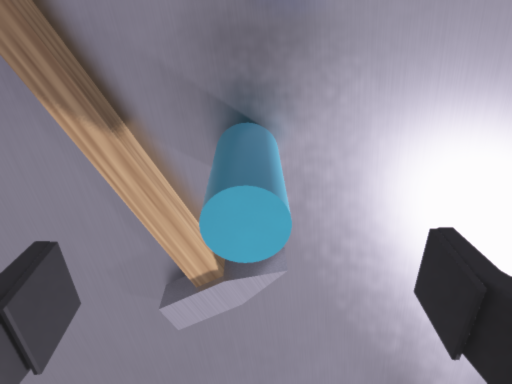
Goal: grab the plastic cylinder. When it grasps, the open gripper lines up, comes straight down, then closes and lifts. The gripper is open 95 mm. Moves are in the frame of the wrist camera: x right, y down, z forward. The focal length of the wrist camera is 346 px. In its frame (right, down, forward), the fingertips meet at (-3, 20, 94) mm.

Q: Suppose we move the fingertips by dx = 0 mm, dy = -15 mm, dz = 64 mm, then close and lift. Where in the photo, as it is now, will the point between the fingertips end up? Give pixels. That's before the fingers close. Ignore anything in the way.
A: (250, 203)

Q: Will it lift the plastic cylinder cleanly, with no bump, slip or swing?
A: Yes

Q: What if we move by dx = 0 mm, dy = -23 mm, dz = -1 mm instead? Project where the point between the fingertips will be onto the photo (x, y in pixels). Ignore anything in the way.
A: (245, 182)
